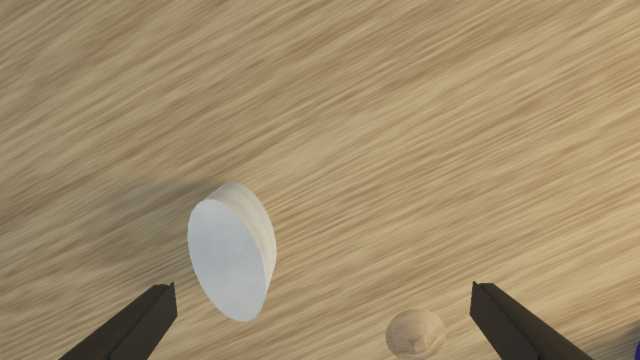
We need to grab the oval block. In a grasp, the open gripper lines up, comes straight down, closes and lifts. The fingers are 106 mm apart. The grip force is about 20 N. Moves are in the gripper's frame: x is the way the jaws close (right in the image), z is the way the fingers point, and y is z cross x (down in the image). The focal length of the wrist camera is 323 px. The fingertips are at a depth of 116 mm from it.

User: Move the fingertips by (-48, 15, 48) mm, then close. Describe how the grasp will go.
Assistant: The fingers miss it, and close on air.
